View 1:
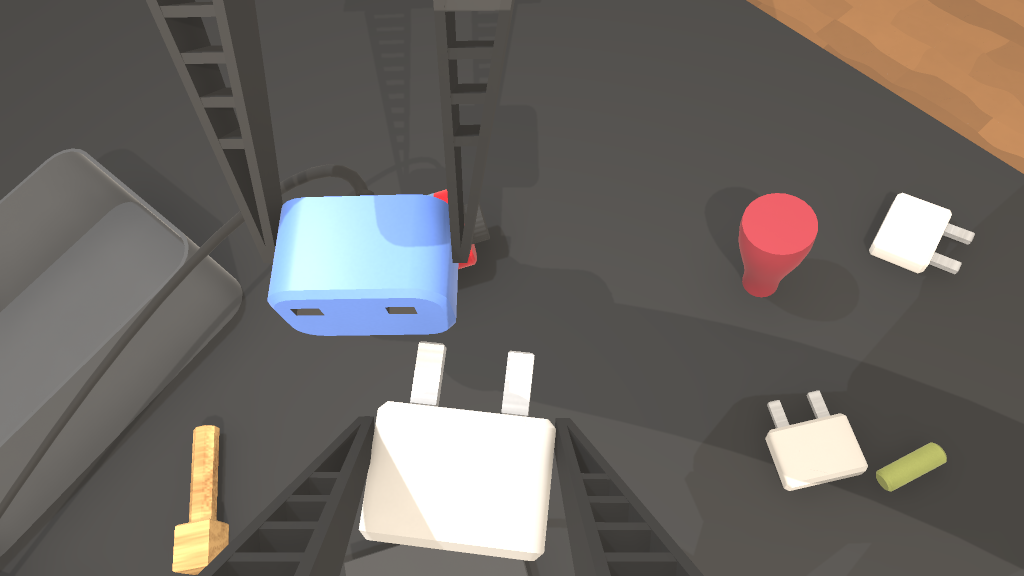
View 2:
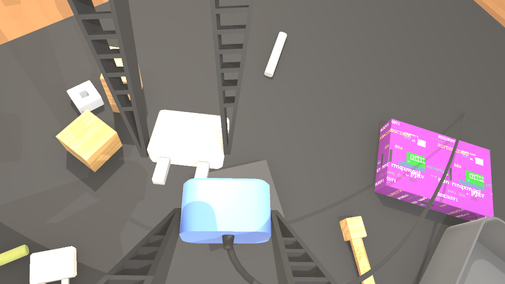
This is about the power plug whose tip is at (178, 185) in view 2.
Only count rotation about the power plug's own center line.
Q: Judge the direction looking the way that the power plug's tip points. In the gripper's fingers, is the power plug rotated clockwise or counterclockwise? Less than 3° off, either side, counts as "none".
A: Counterclockwise
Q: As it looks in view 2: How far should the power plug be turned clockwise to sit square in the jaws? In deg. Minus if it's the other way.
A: -5
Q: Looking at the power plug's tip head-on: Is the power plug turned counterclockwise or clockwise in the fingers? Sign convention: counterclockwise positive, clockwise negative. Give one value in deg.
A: -5
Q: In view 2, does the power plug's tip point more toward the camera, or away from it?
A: Toward
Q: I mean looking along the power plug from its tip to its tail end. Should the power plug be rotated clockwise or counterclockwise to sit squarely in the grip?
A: Counterclockwise
